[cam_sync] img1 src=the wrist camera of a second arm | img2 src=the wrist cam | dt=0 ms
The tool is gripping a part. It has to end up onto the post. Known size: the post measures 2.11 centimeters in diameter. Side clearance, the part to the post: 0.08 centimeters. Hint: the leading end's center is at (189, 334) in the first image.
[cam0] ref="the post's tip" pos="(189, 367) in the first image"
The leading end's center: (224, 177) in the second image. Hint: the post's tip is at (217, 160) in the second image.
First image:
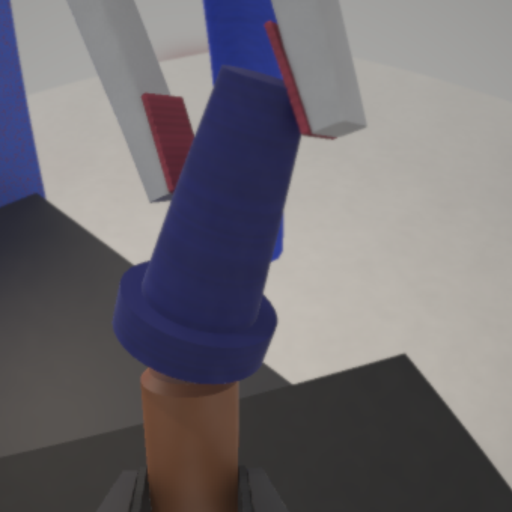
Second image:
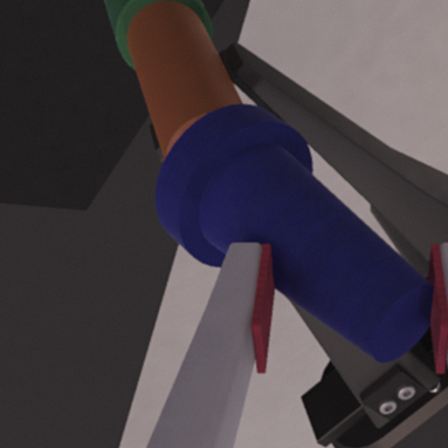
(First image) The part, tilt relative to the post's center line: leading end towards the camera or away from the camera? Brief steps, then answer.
If it were straight, the part would be seen about 71° from end-on
It's seen about 57° from end-on
Its tail end leans 71 - 57 = 14° towards the camera, so its leading end points away from the camera
Final answer: Away
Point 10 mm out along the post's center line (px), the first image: (187, 323)
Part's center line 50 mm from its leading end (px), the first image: (260, 98)
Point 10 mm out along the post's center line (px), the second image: (228, 186)
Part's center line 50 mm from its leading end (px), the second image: (390, 312)
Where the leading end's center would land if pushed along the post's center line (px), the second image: (217, 158)
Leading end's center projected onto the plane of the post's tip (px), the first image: (190, 367)
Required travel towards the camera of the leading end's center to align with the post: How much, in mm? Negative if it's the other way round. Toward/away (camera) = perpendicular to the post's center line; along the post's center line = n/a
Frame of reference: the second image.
-0.5
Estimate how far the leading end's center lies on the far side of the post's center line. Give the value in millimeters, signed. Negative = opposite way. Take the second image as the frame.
-0.5
